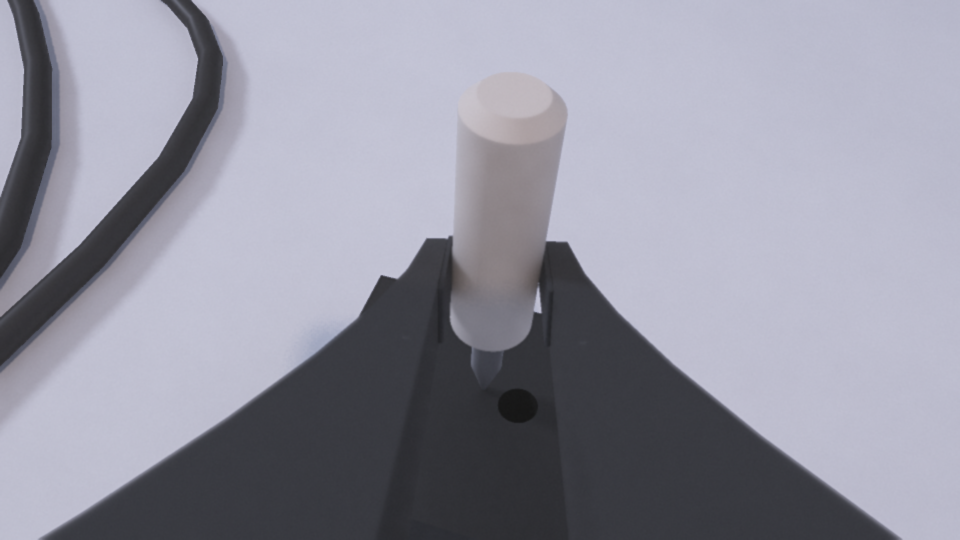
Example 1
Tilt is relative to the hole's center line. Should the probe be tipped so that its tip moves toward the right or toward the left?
Its tip should move toward the right.
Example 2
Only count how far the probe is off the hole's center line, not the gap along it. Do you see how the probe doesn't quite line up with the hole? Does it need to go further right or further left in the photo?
It needs to go further right.
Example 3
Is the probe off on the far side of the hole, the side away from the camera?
Yes
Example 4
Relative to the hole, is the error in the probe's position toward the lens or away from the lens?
Away from the lens
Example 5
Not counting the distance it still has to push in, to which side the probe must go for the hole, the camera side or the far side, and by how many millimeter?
To the camera side, 3.1 mm.
